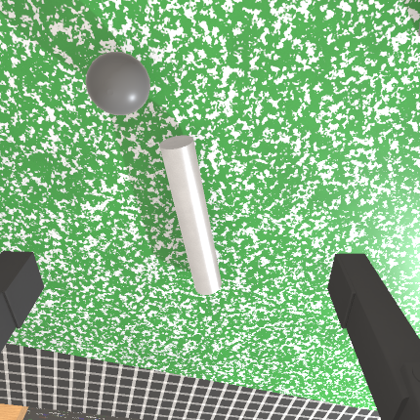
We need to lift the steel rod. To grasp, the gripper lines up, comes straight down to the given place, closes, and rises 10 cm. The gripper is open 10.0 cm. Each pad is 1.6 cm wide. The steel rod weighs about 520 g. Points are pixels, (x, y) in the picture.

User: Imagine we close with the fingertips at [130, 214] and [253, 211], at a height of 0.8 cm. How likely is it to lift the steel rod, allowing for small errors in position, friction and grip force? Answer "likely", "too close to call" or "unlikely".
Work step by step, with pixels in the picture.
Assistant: Way in: clear.
The fingers overlap it by 1.6 cm from their tips.
Width at the pads: 2.6 cm
Once gripped, the pads press on it about 5° from head-on.
Weight: about 520 g
Center of mass: [194, 221], 0.7 cm horizontally from the middle of where it's gripped
The pads can hold that.
Answer: likely
